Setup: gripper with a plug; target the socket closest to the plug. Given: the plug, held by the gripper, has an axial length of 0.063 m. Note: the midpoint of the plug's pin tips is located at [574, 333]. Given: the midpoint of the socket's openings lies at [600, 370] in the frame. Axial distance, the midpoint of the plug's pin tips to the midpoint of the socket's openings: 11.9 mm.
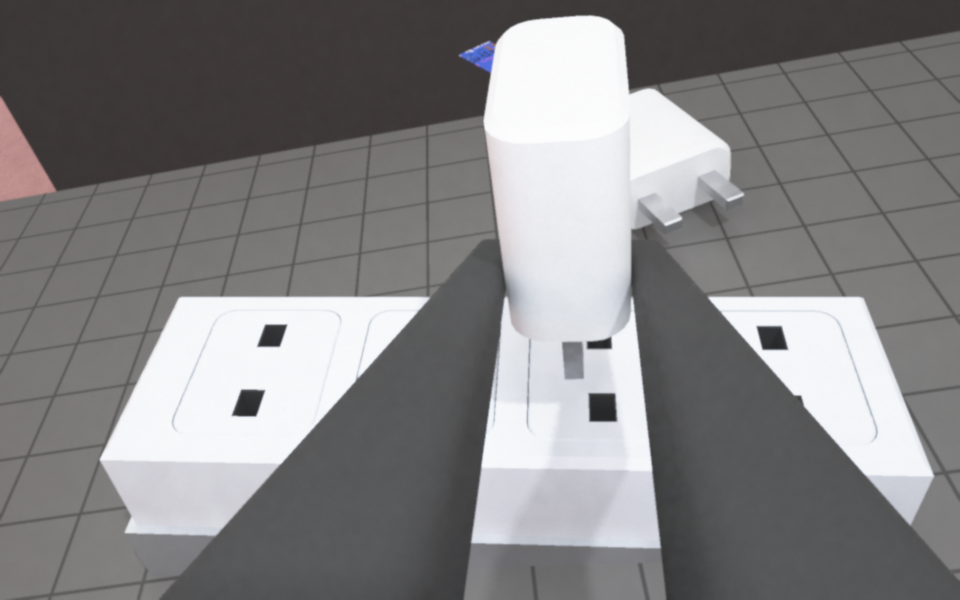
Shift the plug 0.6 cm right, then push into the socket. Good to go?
No. Tilt the plug's tail end 4° right, pivoting on its tip. Then make that move, and guide it straight in.
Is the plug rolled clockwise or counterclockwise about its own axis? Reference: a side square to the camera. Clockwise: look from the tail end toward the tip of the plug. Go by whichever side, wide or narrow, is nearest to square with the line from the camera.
clockwise
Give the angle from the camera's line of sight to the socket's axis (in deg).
44°
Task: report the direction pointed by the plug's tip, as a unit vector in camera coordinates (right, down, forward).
[0.13, 0.74, 0.66]
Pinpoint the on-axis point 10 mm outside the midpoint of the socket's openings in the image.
[602, 339]
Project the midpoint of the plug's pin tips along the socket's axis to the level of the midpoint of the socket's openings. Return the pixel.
[574, 370]
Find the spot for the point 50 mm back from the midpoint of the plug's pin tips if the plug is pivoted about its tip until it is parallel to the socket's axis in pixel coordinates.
[578, 133]
